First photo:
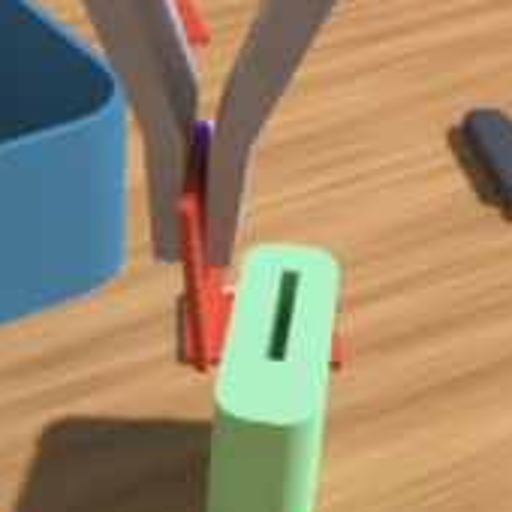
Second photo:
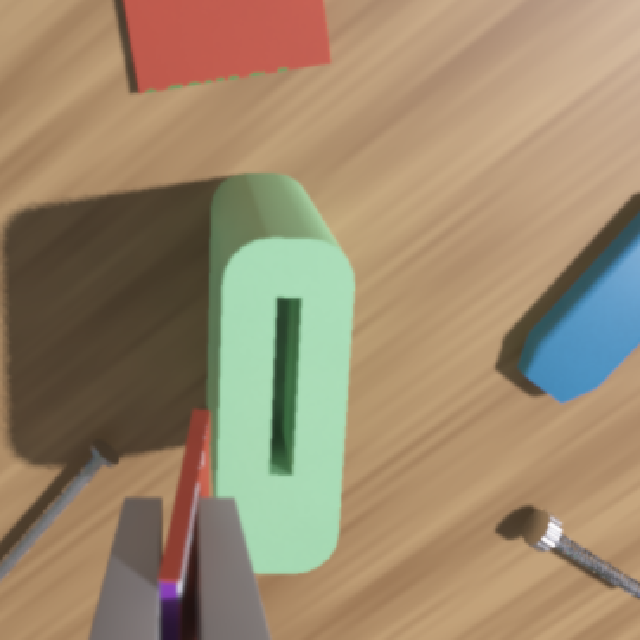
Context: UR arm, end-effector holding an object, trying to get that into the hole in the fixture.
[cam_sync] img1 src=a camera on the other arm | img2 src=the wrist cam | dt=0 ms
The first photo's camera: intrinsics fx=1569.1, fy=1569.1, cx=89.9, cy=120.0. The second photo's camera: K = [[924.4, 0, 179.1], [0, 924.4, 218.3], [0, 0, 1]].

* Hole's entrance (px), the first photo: [283, 313]
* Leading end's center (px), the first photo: [210, 322]
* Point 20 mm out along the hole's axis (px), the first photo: [291, 217]
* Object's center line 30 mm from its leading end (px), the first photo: [195, 173]
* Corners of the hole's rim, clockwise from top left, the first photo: [281, 269], [300, 271], [284, 362], [264, 359]
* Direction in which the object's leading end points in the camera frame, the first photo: [0.12, 0.83, 0.55]
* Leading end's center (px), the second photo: [201, 492]
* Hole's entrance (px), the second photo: [284, 388]
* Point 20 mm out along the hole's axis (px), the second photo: [305, 464]
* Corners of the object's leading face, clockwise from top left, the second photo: [193, 408], [210, 409], [208, 571], [193, 570]
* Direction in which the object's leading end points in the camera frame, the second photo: [0.12, -0.30, 0.95]
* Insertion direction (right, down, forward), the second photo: [0.00, -0.24, 0.97]
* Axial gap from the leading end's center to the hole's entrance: 6 mm
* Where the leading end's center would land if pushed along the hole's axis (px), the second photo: [200, 470]
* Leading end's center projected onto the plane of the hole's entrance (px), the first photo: [209, 349]
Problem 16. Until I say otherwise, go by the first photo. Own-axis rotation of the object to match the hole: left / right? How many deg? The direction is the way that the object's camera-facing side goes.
Left, 1 deg
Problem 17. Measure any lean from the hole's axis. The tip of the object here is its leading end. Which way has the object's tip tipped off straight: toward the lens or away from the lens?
Away from the lens, by 3°.
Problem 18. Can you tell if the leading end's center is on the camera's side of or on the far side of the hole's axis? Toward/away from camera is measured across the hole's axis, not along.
Camera's side
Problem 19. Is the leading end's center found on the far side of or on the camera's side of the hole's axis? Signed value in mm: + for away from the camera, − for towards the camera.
-11
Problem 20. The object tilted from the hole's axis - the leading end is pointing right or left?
Right
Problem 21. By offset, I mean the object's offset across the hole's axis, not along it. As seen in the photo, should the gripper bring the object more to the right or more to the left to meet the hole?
It should bring it more to the right.
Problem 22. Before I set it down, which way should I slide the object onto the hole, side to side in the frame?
Right
